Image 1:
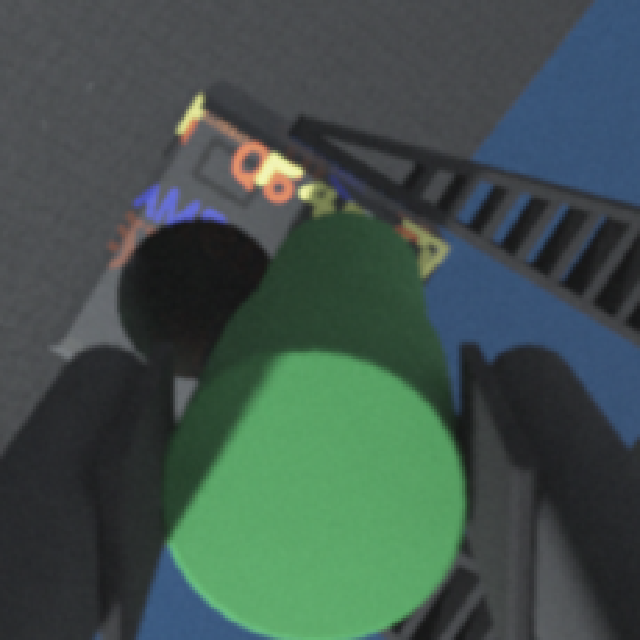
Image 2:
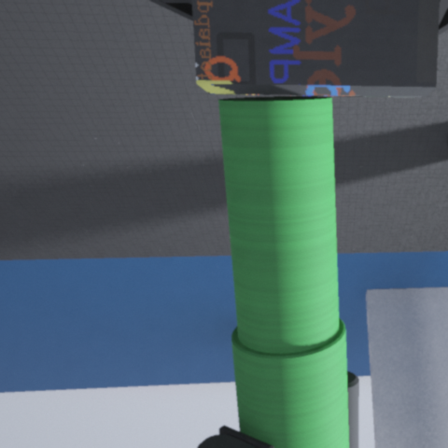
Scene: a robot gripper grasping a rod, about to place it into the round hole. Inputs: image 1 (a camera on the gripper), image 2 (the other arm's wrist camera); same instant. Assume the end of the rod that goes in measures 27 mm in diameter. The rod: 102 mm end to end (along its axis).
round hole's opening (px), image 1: (200, 300)
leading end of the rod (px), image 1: (345, 288)
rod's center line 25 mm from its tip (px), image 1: (340, 320)
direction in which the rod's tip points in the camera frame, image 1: [0.05, -0.17, 0.98]
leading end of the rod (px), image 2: (276, 98)
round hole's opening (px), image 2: (342, 96)
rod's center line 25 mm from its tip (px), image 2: (281, 199)
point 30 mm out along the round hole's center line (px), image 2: (342, 202)
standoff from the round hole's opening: 1 mm
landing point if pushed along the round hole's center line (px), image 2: (275, 94)
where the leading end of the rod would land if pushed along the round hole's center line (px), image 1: (344, 287)
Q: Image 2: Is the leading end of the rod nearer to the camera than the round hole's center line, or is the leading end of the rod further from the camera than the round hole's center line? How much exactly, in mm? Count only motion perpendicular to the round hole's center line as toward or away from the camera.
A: 19 mm nearer
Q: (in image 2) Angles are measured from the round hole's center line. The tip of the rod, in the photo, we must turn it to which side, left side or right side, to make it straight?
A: right
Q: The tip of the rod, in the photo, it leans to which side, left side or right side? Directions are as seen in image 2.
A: left
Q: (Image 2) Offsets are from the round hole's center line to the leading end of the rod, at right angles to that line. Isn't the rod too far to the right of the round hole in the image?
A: No
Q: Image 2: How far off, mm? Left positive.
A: 17 mm
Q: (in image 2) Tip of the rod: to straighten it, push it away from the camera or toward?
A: Away
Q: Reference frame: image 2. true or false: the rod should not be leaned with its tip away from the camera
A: false
